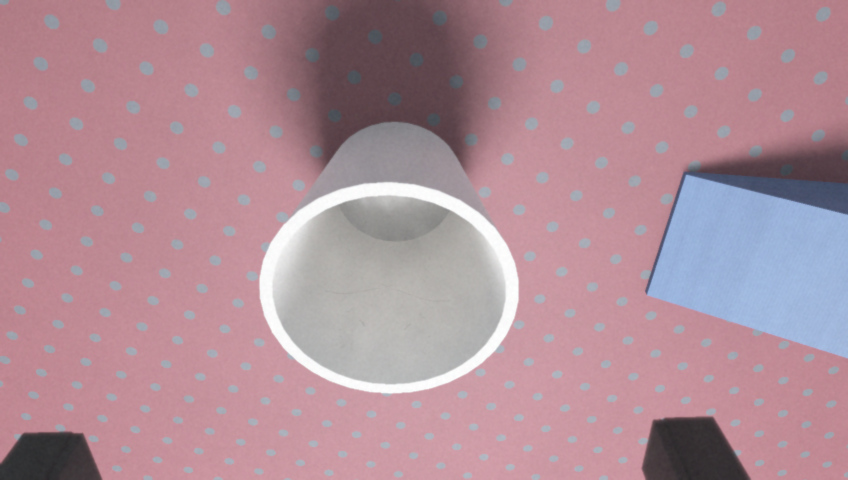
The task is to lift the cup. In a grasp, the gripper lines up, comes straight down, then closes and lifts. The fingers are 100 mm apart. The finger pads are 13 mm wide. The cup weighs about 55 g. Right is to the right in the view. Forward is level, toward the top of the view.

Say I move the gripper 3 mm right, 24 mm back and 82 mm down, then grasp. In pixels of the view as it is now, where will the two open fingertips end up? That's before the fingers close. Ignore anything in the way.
(236, 295) and (560, 287)

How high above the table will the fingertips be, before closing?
70 mm

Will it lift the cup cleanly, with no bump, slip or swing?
Yes.

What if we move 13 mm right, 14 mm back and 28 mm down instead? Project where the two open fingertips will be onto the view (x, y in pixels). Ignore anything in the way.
(219, 399) and (653, 389)
